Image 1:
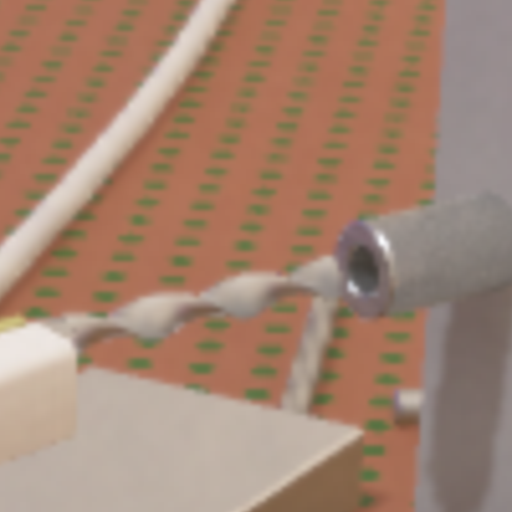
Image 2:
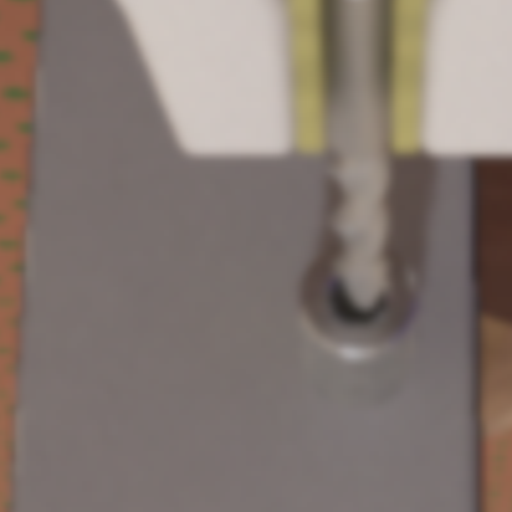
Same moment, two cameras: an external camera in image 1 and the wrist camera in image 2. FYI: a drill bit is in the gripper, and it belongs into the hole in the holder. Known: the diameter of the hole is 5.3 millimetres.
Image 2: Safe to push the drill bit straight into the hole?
Yes. It's lined up and straight, so push it straight in.
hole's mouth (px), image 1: (361, 271)
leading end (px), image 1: (334, 276)
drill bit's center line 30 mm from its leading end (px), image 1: (105, 329)
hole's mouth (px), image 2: (358, 296)
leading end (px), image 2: (358, 284)
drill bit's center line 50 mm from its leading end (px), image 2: (358, 44)
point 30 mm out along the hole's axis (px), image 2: (358, 174)
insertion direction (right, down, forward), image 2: [0.00, 0.42, 0.91]
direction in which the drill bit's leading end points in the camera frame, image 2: [0.00, 0.42, 0.91]
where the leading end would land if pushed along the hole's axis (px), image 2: (358, 298)
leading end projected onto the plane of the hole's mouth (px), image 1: (361, 270)

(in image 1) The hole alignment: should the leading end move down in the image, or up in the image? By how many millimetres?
0 mm
